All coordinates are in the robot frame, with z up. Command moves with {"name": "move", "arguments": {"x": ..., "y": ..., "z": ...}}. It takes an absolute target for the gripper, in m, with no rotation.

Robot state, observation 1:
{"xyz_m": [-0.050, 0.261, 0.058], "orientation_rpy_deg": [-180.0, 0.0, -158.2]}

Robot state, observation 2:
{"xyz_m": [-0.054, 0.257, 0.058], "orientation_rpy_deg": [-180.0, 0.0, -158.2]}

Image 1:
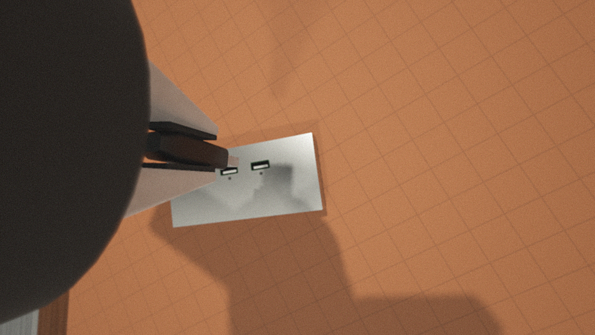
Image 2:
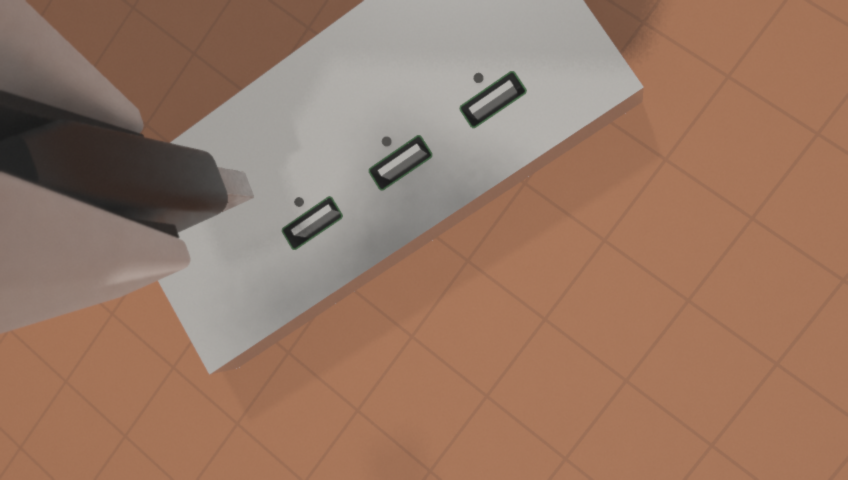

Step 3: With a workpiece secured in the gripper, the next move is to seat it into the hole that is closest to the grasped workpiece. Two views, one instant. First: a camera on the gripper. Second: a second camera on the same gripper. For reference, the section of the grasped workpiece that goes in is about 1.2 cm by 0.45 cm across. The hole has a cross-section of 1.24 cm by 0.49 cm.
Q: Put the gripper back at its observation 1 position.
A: {"name": "move", "arguments": {"x": -0.050, "y": 0.261, "z": 0.058}}
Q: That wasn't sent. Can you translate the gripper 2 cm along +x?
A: {"name": "move", "arguments": {"x": -0.034, "y": 0.257, "z": 0.058}}
